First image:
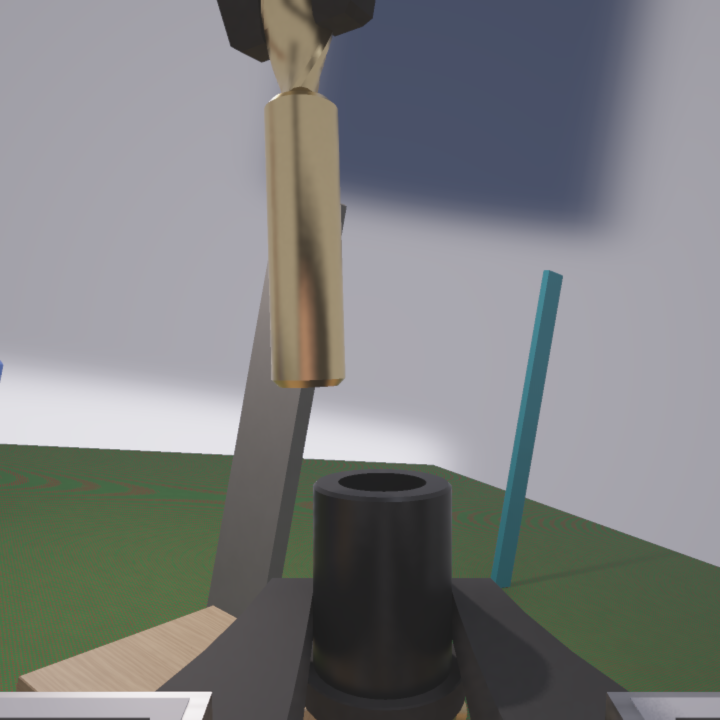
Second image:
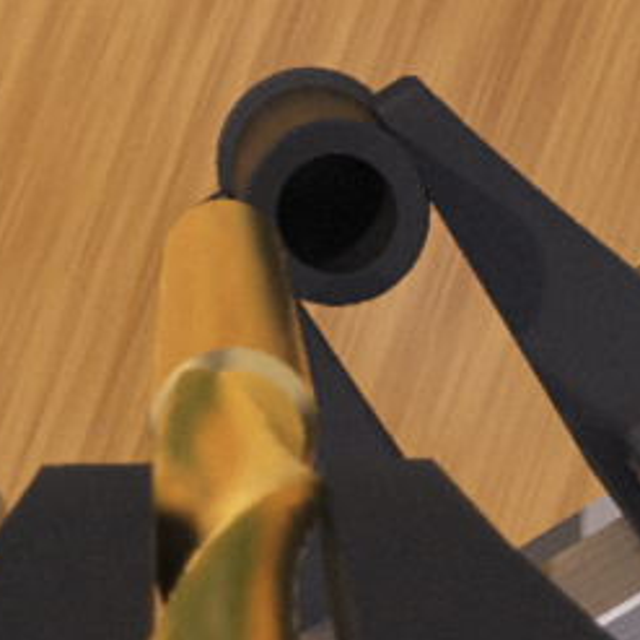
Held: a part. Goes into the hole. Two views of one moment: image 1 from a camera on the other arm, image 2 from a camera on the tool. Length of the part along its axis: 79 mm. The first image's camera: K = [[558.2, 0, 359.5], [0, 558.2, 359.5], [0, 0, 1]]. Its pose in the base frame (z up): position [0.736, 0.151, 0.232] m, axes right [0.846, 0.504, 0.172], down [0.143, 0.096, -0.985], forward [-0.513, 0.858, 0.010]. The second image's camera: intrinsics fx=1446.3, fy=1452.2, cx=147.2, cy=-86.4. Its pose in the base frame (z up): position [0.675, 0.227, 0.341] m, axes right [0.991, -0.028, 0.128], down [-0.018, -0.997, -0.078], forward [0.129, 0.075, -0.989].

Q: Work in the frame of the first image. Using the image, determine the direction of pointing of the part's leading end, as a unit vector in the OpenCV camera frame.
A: [0.03, 1.00, 0.01]

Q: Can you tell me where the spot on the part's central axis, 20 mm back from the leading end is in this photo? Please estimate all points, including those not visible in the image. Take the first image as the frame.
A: [304, 227]

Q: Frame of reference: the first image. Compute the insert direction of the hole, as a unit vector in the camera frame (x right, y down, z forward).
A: [0.00, 1.00, 0.00]

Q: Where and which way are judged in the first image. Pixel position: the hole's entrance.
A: [382, 481]

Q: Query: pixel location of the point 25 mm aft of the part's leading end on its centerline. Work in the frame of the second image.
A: [230, 369]

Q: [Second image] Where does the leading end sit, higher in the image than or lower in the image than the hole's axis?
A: Lower

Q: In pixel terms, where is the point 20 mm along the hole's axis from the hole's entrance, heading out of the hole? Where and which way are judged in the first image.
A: [382, 311]

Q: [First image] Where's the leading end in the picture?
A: [309, 386]

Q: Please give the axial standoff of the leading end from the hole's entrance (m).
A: 0.0110

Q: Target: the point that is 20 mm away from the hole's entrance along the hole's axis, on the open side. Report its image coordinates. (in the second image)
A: [369, 276]

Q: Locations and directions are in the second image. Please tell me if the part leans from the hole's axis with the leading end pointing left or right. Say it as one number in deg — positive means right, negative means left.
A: 1.1

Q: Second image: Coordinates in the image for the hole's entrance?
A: [336, 213]

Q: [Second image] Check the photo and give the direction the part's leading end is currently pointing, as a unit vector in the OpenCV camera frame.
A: [0.03, -0.04, 1.00]

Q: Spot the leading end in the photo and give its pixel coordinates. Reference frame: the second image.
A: [222, 255]

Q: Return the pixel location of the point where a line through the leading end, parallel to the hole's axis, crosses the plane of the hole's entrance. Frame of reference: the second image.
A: [218, 222]

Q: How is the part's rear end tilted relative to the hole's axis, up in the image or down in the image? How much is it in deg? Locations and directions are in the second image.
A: 1.3 degrees down

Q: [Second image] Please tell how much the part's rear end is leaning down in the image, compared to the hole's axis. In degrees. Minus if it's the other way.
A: 1.3

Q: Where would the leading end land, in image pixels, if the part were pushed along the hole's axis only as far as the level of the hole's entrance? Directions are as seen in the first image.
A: [309, 473]

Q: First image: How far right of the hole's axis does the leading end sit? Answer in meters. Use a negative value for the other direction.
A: -0.0089

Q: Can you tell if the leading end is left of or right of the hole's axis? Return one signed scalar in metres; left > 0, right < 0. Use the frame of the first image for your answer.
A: 0.0089
